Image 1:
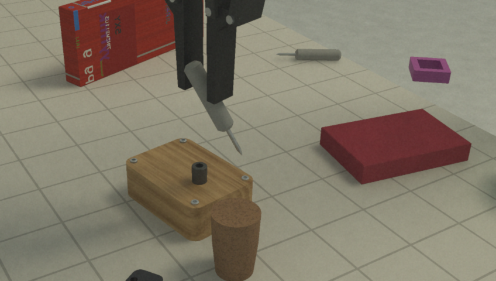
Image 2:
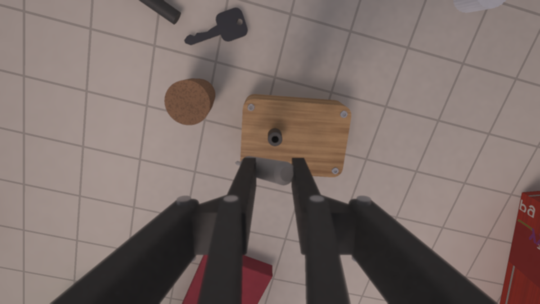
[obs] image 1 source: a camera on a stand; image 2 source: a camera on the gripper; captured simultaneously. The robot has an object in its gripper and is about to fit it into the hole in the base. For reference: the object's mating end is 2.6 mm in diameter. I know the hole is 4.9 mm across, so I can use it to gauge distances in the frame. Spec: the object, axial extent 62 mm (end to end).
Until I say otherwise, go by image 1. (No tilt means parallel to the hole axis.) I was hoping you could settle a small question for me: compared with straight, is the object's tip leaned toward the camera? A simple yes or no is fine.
Yes

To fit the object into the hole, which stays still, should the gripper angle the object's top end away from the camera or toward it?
Angle the top end 10 degrees toward the camera.

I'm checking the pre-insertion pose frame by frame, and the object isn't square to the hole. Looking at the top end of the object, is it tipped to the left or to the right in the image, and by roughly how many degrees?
To the left, about 29°

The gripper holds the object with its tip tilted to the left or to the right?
The tip is tilted to the right.

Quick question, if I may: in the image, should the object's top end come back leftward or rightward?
It should come back 29° rightward.

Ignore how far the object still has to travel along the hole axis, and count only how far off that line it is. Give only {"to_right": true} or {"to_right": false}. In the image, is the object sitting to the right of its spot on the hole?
{"to_right": true}

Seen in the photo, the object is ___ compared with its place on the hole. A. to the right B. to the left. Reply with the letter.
A

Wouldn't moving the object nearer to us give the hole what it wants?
No

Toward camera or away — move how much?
9 mm away from the camera.
